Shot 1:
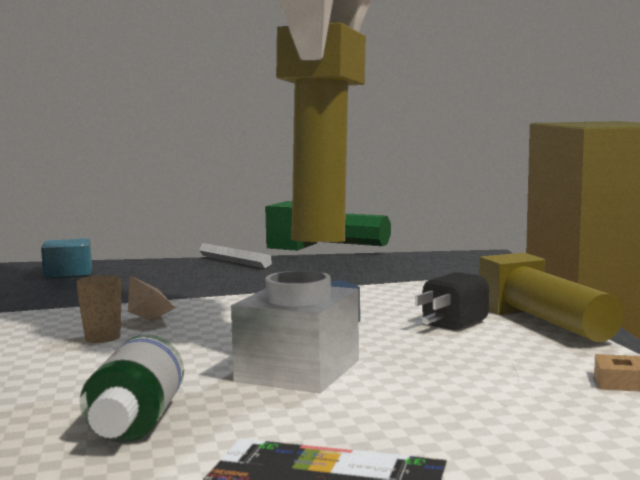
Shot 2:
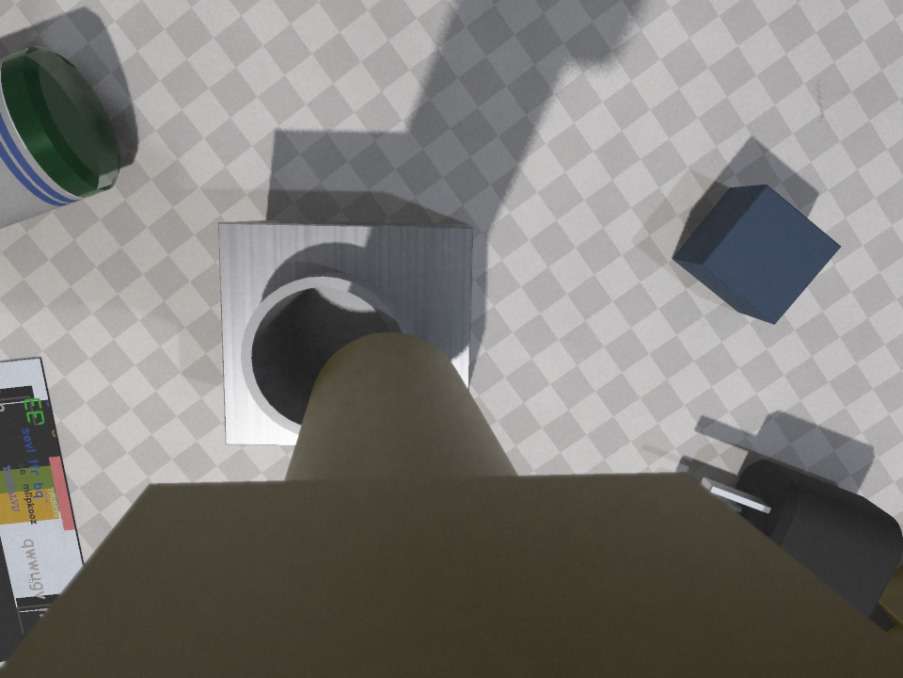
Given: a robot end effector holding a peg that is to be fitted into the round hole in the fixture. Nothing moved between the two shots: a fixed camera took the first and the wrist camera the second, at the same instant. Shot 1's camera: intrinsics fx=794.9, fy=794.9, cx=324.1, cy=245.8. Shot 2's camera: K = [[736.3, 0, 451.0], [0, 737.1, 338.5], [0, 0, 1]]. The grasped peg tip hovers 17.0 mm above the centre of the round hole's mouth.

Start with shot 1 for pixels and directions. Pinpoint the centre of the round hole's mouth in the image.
(297,277)

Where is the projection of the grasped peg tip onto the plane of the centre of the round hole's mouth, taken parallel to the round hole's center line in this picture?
(318,272)

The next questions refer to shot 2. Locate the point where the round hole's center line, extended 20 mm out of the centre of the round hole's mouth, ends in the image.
(303,382)

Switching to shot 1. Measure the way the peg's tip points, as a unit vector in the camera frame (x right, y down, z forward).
[-0.02, 1.00, 0.07]

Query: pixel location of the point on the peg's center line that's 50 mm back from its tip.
(320,142)

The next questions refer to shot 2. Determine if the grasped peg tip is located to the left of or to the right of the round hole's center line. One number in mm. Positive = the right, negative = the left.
14.2

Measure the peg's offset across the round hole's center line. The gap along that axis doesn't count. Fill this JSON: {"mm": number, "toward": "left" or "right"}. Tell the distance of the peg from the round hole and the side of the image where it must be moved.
{"mm": 14.2, "toward": "left"}

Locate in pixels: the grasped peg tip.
(389,409)

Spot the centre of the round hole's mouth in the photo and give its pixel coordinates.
(323,359)

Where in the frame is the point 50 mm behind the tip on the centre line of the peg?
(403,528)

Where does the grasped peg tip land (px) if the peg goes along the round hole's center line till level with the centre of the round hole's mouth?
(396,387)

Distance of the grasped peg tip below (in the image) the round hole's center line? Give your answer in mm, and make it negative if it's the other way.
5.5

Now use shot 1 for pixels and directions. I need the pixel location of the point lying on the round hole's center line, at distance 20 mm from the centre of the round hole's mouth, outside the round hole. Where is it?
(296,238)

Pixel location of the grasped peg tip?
(318,240)

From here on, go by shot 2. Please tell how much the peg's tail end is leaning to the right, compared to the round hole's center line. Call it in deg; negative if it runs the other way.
6

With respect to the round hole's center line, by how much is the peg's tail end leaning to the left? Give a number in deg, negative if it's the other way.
-6
